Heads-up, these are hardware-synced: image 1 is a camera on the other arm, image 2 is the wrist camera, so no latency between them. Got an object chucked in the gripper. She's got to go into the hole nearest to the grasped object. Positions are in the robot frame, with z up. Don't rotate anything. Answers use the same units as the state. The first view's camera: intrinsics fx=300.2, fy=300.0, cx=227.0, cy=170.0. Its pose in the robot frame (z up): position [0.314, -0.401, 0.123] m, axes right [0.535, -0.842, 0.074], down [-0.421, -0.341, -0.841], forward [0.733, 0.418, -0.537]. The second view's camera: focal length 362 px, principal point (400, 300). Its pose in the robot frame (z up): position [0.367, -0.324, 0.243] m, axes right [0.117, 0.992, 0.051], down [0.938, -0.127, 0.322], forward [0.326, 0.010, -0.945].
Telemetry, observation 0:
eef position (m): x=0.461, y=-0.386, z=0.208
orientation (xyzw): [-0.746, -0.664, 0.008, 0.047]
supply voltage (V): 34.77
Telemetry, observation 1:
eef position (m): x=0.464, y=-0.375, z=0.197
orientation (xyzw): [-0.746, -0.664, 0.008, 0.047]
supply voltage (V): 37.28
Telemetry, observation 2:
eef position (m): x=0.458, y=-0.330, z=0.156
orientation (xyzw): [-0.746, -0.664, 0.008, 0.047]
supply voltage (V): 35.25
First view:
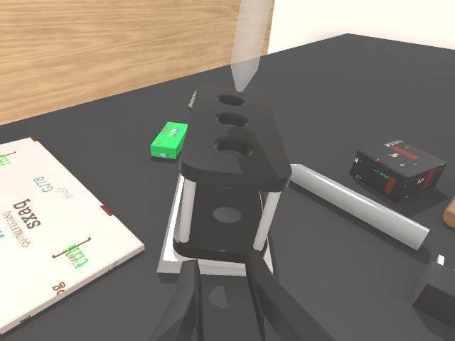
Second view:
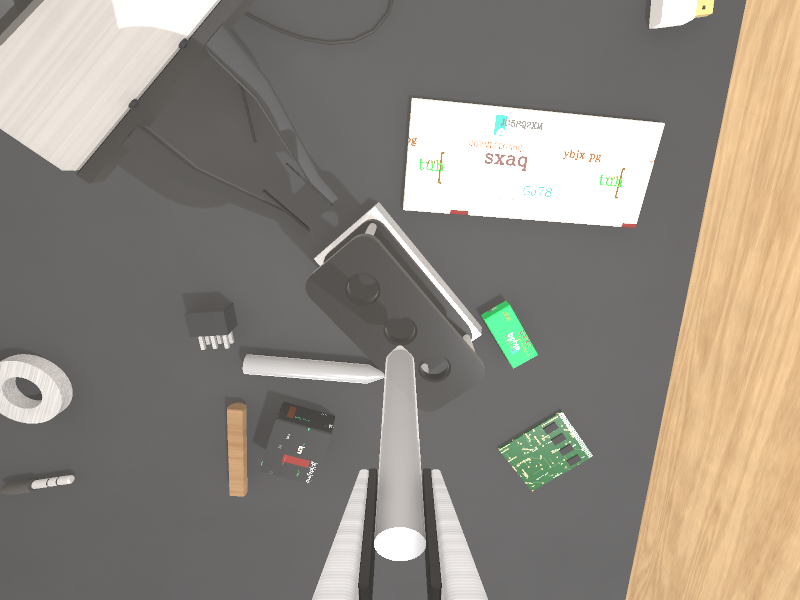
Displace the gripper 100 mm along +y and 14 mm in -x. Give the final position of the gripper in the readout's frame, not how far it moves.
x=0.444, y=-0.230, z=0.156
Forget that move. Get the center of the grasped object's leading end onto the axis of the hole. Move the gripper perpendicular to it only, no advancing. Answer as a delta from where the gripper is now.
x=-0.002, y=0.000, z=0.000
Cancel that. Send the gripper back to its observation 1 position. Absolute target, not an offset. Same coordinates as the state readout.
x=0.464, y=-0.375, z=0.197
